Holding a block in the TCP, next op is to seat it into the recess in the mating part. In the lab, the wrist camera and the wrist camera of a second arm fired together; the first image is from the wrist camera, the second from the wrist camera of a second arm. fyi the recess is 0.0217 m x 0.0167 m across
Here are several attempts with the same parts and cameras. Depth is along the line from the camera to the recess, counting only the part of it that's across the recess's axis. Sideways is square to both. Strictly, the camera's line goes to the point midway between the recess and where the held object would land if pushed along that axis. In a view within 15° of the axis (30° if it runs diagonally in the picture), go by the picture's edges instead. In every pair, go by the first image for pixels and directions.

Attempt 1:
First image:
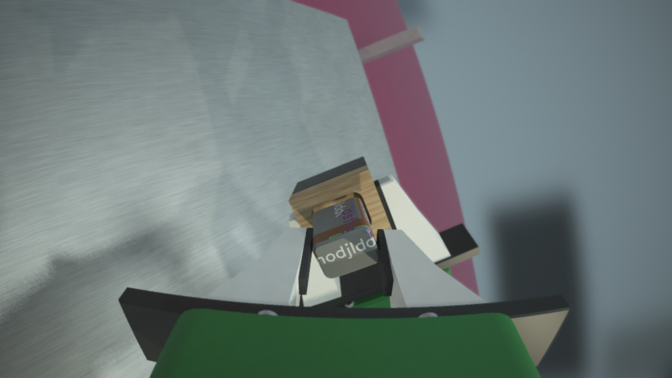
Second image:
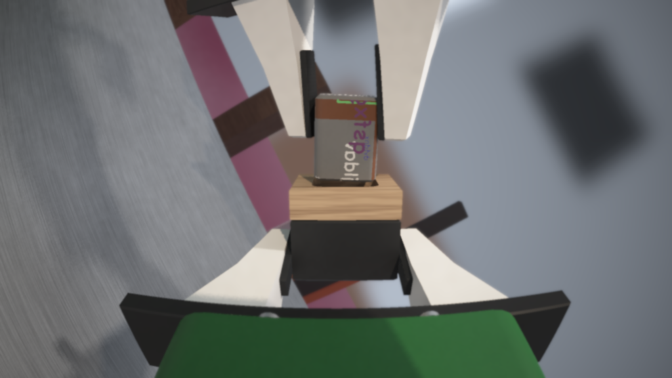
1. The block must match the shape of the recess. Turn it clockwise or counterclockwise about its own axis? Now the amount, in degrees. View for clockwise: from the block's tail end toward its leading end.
1 deg counterclockwise

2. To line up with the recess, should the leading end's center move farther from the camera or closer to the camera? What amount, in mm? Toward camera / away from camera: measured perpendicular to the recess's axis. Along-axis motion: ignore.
0.2 mm farther

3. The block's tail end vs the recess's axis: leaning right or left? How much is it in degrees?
4 deg right

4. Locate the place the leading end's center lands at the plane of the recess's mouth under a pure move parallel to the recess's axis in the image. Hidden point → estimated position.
(341, 217)

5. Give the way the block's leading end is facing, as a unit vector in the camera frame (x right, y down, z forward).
[-0.06, -0.34, 0.94]

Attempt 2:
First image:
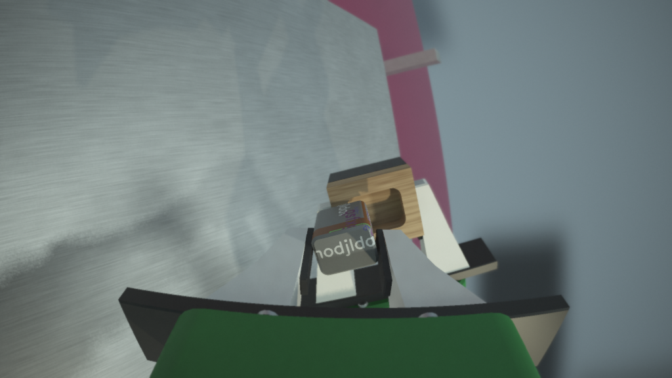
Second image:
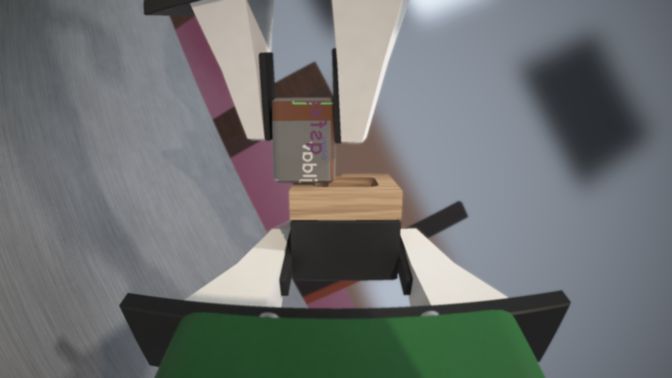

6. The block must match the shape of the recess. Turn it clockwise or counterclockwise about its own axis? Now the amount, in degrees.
1 deg clockwise

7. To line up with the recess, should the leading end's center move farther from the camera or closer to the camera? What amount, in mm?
1.9 mm closer

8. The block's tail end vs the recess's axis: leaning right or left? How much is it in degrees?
1 deg right

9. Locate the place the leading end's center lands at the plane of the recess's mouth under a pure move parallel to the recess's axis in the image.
(344, 221)

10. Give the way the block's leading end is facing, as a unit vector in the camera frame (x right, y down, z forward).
[0.01, -0.26, 0.97]

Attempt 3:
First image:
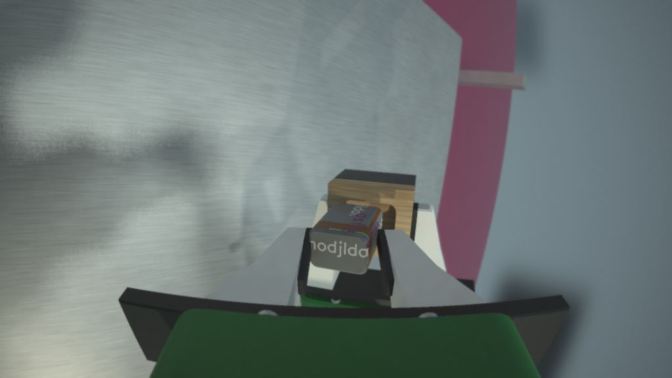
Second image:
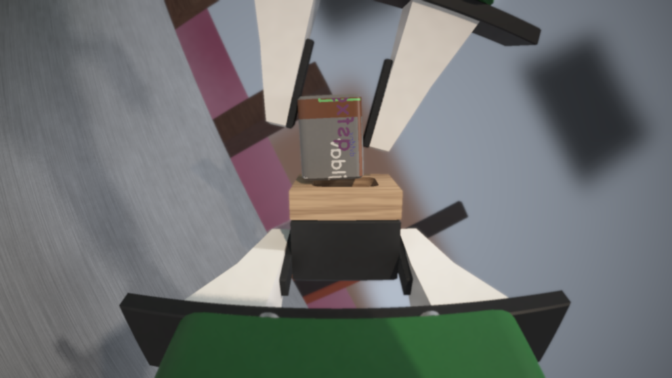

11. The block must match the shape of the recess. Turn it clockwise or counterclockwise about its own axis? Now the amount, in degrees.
0 deg

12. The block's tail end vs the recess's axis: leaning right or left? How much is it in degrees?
1 deg left

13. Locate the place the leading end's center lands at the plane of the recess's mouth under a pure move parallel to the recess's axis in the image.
(358, 219)

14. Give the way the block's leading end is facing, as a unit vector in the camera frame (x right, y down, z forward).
[0.30, -0.28, 0.91]
